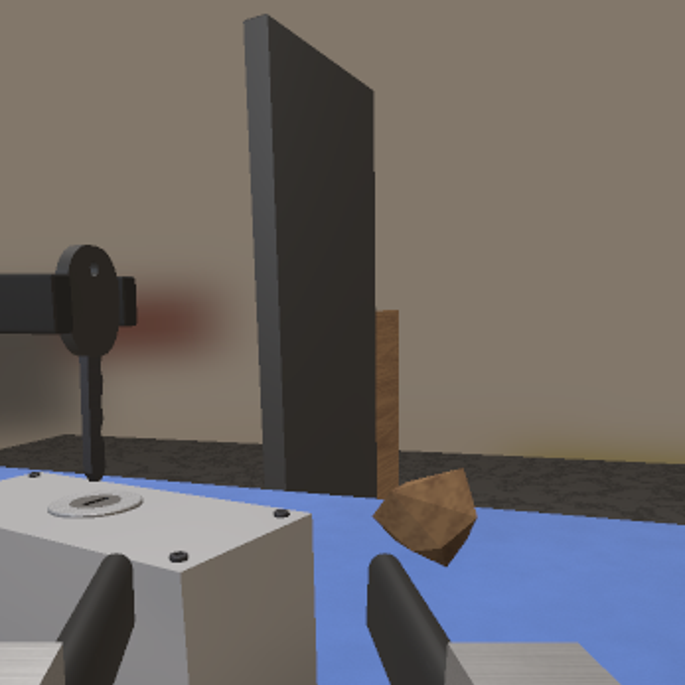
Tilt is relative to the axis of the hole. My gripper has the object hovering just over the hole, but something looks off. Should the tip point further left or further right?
Further right.
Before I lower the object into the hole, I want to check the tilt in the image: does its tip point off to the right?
No
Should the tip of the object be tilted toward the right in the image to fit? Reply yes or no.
yes
